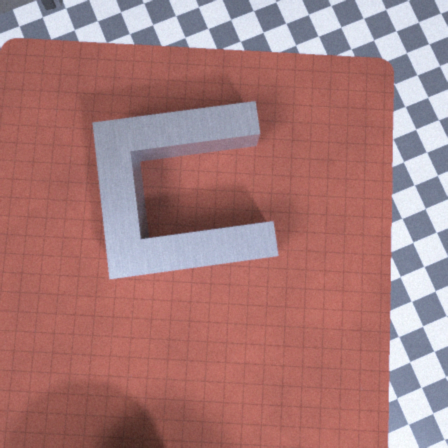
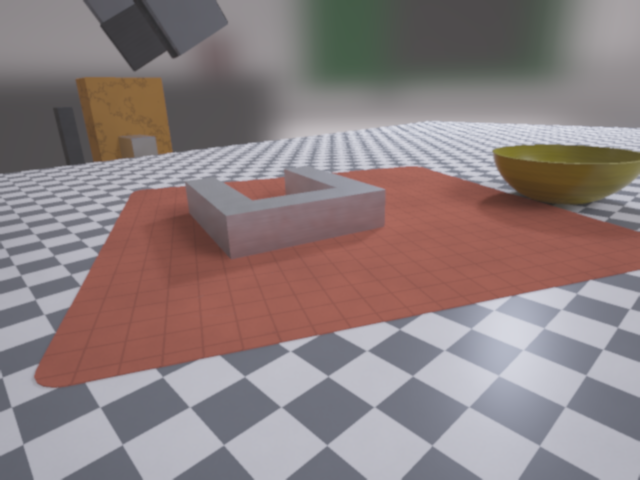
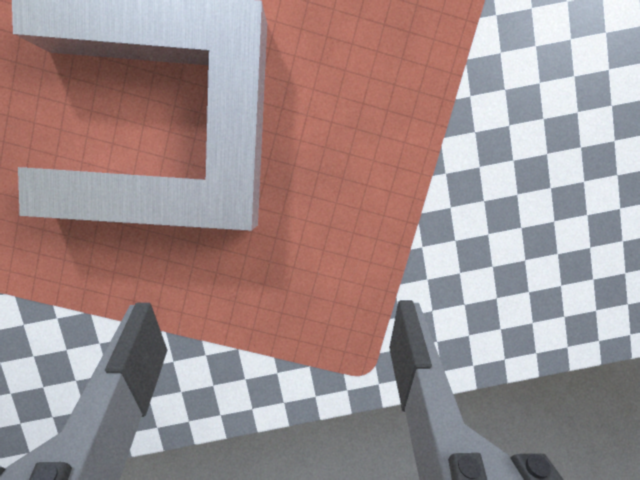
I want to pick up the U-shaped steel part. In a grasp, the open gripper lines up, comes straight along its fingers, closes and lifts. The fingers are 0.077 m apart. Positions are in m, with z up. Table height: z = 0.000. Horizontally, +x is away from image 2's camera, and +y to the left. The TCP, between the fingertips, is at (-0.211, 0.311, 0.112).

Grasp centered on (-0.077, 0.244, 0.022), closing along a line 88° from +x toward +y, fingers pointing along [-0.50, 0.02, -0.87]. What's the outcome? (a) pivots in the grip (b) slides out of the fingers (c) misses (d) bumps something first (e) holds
b
